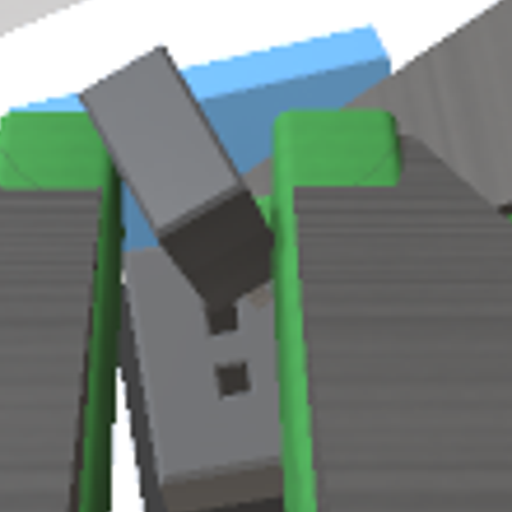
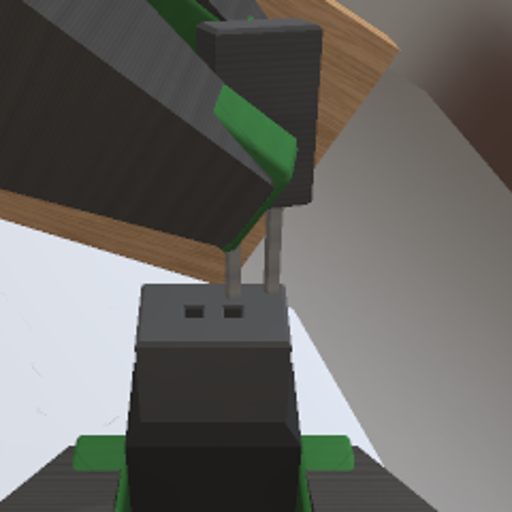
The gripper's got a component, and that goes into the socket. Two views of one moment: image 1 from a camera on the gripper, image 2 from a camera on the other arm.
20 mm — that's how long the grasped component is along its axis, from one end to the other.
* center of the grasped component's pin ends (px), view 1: [245, 270]
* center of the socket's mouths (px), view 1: [229, 348]
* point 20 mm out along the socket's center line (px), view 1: [215, 220]
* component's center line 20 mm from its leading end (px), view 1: [159, 138]
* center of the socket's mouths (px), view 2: [213, 311]
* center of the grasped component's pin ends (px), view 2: [252, 294]
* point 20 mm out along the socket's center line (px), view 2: [213, 71]
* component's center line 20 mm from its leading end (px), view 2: [258, 26]
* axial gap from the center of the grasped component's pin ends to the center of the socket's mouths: 3 mm
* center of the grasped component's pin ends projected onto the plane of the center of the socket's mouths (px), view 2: [251, 321]
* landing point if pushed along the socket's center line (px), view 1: [246, 286]

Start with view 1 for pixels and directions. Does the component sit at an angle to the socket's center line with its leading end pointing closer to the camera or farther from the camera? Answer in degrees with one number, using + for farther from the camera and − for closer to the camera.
1

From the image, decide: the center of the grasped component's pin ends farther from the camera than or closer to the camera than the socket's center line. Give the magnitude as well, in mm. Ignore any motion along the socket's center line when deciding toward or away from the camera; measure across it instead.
farther, 3 mm

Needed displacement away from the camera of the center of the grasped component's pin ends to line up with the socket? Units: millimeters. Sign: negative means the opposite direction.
-3

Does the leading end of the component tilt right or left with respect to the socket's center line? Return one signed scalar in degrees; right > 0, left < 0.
10

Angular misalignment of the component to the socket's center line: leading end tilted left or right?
right

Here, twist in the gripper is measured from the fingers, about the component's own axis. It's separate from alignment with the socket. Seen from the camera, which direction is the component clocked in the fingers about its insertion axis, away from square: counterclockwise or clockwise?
counterclockwise

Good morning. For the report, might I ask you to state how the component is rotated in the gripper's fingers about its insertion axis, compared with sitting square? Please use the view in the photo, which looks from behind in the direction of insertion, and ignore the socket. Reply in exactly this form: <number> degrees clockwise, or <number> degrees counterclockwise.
28 degrees counterclockwise

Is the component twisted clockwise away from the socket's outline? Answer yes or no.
No

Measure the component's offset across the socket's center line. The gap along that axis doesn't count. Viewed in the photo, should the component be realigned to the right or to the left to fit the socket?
Left

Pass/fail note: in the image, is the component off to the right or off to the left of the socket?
Off to the right
